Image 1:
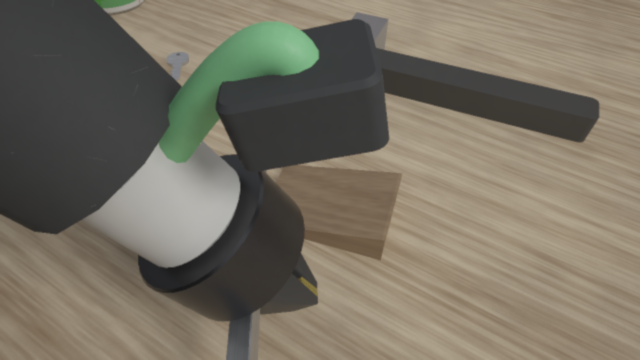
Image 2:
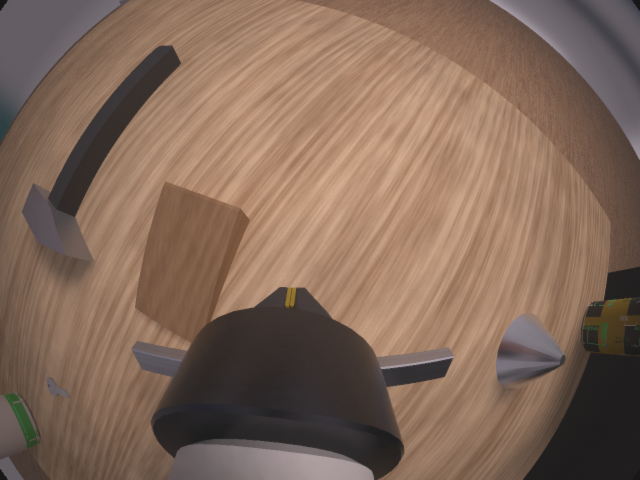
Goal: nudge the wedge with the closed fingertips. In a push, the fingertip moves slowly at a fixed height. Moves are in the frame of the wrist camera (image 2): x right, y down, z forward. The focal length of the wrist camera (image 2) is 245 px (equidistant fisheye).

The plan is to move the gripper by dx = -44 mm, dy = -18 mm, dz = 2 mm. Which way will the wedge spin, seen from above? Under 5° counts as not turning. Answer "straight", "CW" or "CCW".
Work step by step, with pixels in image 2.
The push goes from (292, 300) to (213, 263).
In image 2, it goes mostly left.
The center of mass is at (187, 249).
The push's line passes through the center of mass.
Pushing left, through the center of mass, slides it with almost no turn.
Answer: straight
